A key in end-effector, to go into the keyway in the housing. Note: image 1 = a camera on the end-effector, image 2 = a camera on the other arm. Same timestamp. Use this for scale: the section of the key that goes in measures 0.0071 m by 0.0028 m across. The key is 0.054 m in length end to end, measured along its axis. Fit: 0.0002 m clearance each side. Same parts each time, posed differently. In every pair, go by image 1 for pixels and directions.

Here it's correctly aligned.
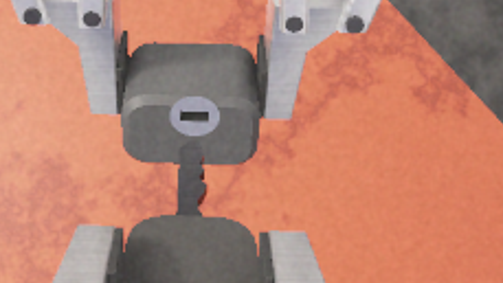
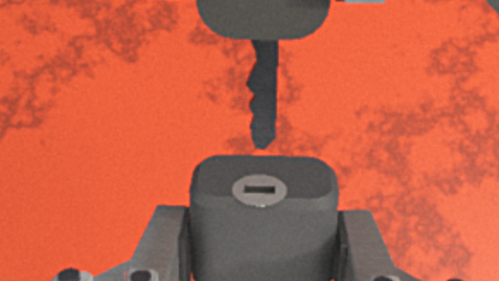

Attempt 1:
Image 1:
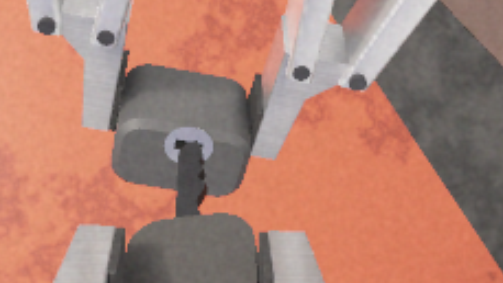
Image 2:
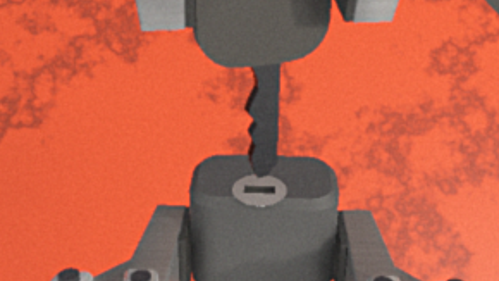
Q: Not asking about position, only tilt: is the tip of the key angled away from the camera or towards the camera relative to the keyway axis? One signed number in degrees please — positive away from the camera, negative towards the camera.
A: 0.0
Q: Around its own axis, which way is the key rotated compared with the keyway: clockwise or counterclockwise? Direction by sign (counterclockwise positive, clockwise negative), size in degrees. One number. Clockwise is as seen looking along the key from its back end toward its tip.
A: 21.5
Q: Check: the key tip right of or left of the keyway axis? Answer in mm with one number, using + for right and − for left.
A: 1.4
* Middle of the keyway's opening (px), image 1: (188, 146)
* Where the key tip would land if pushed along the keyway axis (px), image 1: (194, 121)

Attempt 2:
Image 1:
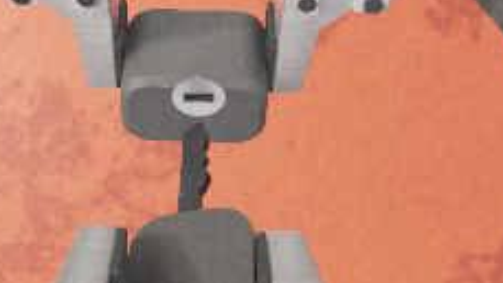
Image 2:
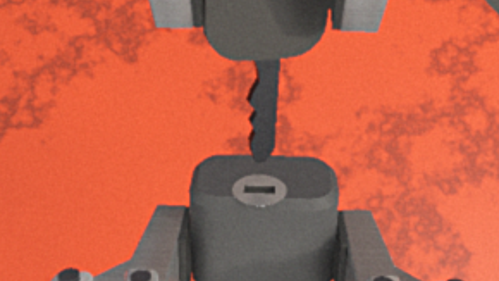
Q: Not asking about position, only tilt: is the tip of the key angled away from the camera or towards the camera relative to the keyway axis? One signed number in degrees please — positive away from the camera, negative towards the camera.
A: -0.2
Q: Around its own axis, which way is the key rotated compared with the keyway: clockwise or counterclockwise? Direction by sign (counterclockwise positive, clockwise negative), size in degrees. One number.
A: 18.2
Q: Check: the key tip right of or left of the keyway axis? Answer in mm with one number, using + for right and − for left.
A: 0.4
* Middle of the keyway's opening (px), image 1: (198, 97)
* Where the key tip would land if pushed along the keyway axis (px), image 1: (199, 109)
